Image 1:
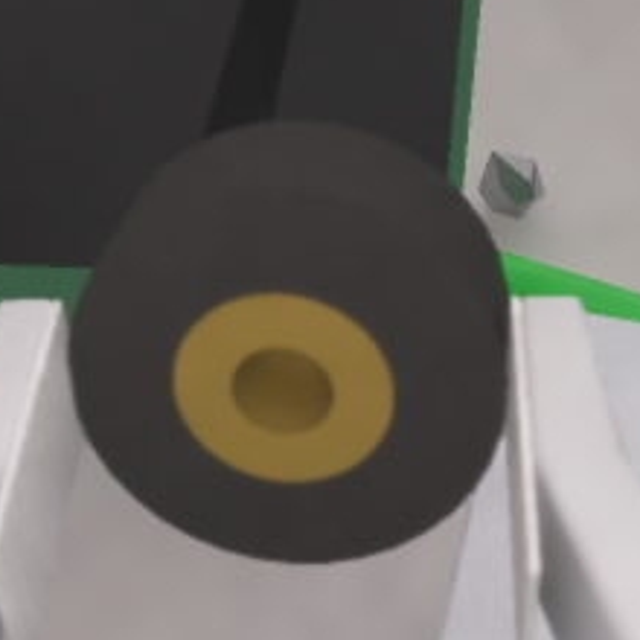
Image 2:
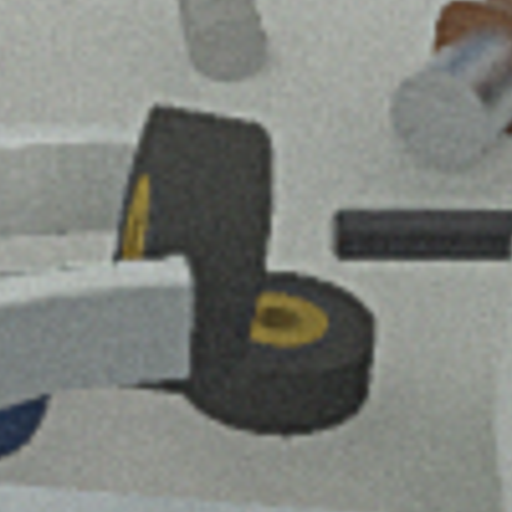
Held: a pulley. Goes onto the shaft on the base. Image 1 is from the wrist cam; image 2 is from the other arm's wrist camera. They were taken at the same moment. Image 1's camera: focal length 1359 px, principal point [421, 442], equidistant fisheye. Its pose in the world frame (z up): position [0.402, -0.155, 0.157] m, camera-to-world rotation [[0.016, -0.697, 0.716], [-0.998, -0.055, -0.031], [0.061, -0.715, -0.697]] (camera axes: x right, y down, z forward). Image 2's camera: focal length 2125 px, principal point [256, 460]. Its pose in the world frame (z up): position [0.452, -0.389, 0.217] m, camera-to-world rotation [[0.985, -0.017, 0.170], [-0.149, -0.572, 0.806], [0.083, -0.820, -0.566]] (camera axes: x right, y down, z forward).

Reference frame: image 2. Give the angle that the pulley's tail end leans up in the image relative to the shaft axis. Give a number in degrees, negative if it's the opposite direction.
9.6

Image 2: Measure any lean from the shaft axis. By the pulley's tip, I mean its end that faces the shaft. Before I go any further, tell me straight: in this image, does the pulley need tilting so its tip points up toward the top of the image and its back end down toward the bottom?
Yes

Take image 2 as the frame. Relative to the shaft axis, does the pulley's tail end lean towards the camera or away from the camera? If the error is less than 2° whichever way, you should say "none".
none

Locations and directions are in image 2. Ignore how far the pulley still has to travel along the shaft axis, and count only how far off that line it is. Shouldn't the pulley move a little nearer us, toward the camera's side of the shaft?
No
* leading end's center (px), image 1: [307, 305]
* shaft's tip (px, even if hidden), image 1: [215, 221]
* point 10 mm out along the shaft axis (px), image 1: [201, 282]
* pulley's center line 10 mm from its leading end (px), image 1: [290, 363]
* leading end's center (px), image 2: [240, 262]
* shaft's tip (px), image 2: [334, 234]
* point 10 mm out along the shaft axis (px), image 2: [262, 234]
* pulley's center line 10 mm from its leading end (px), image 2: [166, 250]
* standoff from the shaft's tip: 14.7 mm
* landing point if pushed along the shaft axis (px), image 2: [349, 262]
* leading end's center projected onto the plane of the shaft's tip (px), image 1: [319, 214]

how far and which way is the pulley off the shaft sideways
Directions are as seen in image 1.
10.0 mm right

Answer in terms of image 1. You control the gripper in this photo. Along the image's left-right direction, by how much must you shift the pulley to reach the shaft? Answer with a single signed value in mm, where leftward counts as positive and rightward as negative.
+10.0 mm

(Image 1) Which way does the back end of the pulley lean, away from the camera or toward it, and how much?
Toward the camera, 8.3 degrees.

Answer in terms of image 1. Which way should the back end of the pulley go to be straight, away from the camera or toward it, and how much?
Away from the camera, 8.3 degrees.
